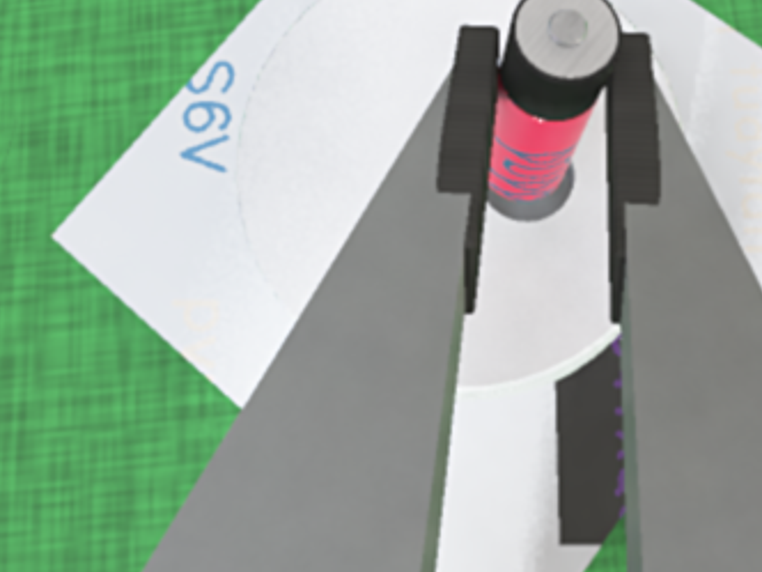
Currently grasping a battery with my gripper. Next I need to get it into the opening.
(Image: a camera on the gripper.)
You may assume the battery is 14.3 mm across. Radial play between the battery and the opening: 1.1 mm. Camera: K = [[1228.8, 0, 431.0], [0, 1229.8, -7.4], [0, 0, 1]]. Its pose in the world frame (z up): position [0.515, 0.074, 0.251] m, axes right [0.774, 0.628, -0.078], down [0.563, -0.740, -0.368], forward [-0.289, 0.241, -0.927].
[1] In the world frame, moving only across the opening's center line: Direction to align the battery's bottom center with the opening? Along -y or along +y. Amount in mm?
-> 0.7 mm +y
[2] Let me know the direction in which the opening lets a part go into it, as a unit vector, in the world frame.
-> [0.00, 0.00, -1.00]
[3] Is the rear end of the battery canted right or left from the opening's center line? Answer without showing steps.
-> right
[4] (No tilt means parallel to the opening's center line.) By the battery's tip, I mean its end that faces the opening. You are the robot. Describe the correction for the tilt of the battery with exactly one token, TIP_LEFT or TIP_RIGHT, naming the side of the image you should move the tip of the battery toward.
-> TIP_RIGHT
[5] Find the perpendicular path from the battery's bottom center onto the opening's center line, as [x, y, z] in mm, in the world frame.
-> [0.2, 0.7, 0.0]
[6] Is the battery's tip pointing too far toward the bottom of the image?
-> Yes
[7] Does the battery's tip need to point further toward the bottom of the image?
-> No
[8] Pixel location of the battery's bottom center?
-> (522, 159)
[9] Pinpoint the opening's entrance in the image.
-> (526, 174)
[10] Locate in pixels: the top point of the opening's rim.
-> (524, 127)
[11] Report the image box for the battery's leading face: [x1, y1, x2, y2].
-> [478, 118, 565, 202]
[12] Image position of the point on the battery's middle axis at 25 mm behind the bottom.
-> (541, 103)
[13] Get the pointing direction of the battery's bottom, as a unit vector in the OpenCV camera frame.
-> [-0.05, 0.45, 0.89]
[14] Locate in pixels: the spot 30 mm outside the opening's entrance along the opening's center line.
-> (524, 127)
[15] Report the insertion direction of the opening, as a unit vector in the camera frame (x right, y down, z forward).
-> [0.08, 0.37, 0.93]
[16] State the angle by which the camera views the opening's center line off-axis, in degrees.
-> 13
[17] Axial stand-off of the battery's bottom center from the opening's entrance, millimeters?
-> Hard to tell when looking along the axis: probably 9 to 31 mm. A look from the side would settle it.
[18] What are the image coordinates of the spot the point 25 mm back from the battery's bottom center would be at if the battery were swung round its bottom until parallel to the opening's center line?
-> (520, 117)
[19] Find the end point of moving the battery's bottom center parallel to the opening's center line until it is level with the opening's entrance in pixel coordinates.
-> (522, 176)
